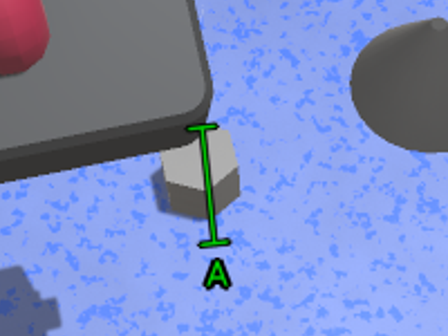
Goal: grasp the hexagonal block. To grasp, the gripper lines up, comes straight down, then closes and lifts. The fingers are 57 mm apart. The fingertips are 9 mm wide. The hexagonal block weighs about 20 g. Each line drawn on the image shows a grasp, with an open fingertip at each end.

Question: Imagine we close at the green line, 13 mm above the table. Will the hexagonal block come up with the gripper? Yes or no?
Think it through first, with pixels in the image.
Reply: Open fingertips: (201, 127) and (214, 243)
Way in: clear.
The fingers overlap it by 14 mm from their tips.
Width at the pads: 34 mm
Once gripped, the pads press on it about 5° from head-on.
Weight: about 20 g
Center of mass: (200, 170), 3 mm horizontally from the middle of where it's gripped
The pads can hold that.
Answer: Yes
